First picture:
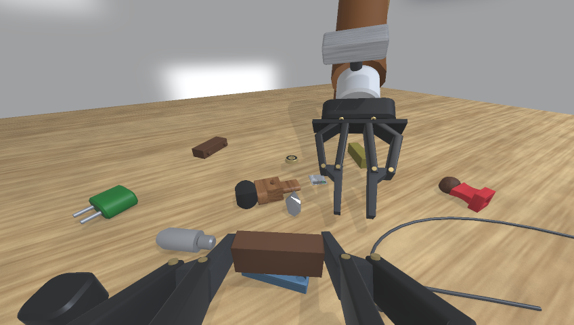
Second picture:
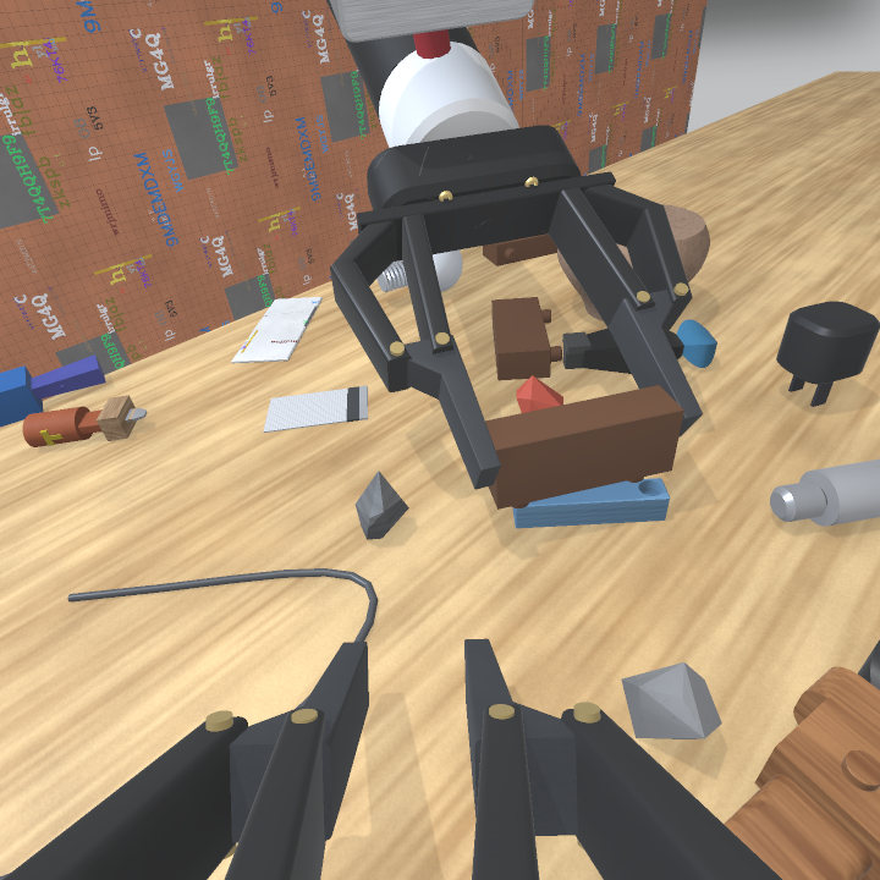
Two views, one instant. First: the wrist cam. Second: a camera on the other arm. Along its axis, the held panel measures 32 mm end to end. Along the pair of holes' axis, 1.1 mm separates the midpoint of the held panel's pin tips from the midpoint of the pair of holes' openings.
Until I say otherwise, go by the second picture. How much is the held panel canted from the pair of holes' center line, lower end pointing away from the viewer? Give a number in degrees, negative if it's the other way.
1
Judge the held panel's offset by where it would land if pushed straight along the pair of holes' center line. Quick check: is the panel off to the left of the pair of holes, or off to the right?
It's off to the left.
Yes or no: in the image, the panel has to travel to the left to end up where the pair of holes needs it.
No
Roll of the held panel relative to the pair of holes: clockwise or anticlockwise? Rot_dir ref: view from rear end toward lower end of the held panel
Anticlockwise
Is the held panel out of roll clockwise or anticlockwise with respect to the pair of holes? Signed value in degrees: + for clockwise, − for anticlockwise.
-12
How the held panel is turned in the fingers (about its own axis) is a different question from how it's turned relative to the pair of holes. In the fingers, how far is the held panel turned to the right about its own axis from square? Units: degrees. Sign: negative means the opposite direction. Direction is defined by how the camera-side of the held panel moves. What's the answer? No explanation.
-4
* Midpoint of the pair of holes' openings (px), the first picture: (273, 269)
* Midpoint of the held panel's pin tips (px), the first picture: (279, 270)
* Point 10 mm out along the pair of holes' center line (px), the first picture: (273, 260)
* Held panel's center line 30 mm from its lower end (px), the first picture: (278, 242)
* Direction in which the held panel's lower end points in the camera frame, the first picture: [0.01, 0.88, 0.47]
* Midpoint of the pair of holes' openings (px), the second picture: (589, 491)
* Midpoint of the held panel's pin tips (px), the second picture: (576, 489)
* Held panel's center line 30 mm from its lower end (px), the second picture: (581, 420)
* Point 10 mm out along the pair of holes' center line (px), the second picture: (591, 470)
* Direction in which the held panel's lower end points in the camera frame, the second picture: [0.10, 0.78, 0.62]
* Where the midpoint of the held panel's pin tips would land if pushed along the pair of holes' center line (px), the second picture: (576, 491)
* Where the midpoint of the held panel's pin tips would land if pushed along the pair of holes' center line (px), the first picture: (279, 271)
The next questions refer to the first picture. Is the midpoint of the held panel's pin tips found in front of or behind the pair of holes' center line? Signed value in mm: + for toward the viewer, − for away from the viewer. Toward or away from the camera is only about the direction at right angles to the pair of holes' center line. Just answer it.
2.2
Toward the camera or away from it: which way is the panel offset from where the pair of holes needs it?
Toward
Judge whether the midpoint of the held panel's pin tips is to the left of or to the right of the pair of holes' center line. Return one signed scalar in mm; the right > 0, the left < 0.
3.9
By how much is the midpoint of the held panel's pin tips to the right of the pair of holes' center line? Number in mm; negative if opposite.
3.9
